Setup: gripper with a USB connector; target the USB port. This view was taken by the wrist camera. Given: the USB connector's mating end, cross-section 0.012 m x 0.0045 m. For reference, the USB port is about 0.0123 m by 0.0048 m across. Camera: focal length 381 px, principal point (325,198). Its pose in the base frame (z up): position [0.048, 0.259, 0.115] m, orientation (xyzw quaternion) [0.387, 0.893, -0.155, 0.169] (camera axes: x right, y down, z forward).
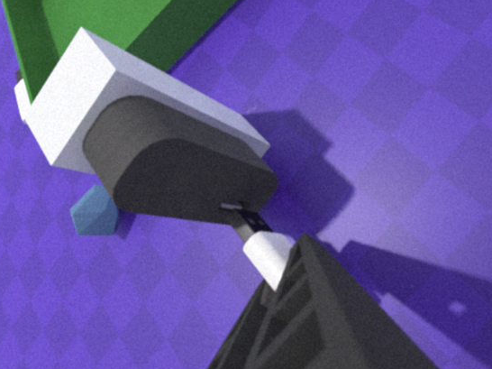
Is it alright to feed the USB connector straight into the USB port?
Yes. It's lined up and straight, so push it straight in.

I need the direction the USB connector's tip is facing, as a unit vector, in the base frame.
[0.00, -1.00, 0.00]

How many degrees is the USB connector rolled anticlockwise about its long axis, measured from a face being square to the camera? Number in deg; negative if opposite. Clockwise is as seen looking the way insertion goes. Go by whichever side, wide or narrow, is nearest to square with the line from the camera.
23.8

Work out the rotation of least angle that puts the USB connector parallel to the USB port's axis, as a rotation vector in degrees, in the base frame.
[0, 0, 0]

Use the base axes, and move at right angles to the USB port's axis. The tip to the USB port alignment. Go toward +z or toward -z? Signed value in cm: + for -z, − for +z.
0.0

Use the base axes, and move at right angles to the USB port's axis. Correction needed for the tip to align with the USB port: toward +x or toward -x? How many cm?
0.0 cm

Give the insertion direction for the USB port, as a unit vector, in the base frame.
[0.00, -1.00, 0.00]
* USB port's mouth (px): (234,206)
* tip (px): (241,214)
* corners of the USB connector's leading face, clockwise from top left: (233,207), (257,211), (248,221), (224,218)
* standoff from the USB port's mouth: 0.4 cm
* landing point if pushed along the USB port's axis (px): (234,206)
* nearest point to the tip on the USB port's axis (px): (241,214)
